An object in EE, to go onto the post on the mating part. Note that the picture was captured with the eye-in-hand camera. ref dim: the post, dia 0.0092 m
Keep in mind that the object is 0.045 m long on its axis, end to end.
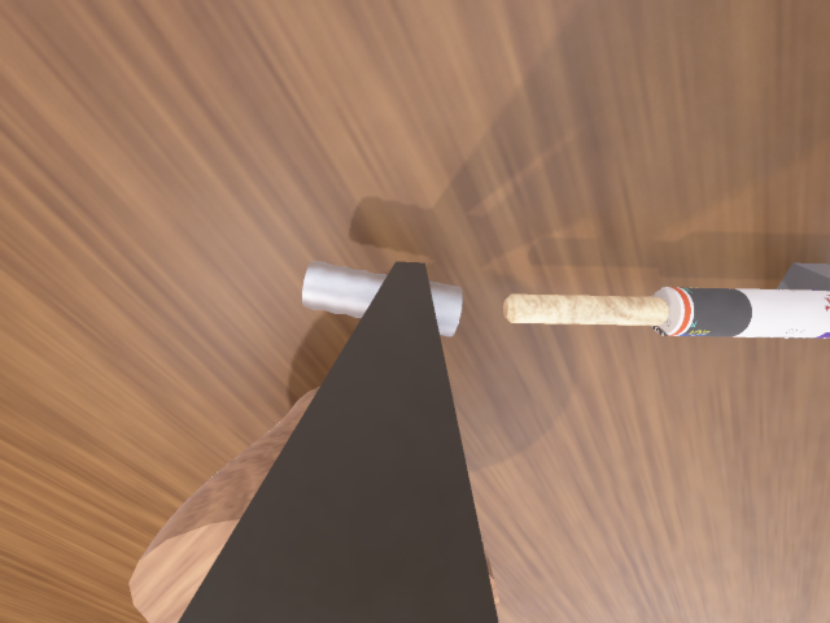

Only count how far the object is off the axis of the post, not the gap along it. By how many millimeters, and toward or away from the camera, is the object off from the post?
2.5 mm toward the camera.
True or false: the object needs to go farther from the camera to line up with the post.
True
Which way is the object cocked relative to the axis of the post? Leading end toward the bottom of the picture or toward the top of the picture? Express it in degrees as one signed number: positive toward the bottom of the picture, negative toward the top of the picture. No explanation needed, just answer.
10
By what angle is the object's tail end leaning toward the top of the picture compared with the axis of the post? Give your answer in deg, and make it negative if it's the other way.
10
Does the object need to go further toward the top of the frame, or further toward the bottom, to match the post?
Further toward the top
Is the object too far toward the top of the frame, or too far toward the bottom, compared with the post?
Too far toward the bottom
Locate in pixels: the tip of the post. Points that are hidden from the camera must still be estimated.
(505, 308)
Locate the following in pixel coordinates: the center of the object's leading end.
(455, 312)
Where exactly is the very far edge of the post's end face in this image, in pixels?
(503, 308)
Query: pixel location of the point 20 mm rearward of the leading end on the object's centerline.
(391, 299)
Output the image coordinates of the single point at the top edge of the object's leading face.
(460, 287)
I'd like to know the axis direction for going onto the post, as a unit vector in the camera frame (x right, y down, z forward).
[1.00, 0.02, 0.04]
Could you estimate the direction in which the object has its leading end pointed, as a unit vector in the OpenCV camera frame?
[0.98, 0.18, 0.12]
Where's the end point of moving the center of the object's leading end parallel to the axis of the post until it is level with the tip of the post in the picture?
(507, 313)
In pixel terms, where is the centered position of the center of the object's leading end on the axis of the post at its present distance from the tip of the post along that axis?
(454, 307)
